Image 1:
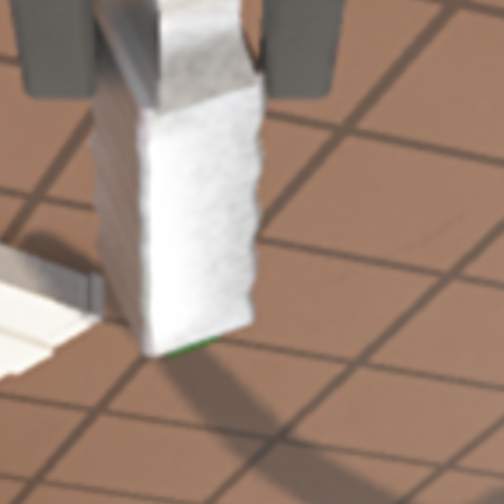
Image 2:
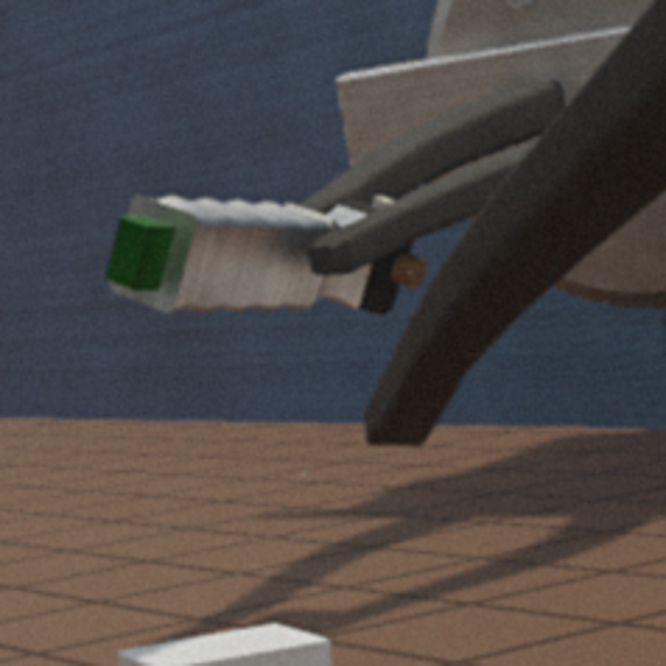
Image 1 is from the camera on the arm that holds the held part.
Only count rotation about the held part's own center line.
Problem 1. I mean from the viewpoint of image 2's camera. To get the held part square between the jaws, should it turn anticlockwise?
yes
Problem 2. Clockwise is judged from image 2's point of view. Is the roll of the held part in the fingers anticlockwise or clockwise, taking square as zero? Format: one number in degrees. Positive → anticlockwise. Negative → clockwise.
-21.8
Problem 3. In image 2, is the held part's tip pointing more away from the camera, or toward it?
toward
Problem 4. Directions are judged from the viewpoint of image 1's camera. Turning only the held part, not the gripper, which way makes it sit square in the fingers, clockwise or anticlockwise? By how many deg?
clockwise, 21.8°
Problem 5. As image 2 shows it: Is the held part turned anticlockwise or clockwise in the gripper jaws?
clockwise
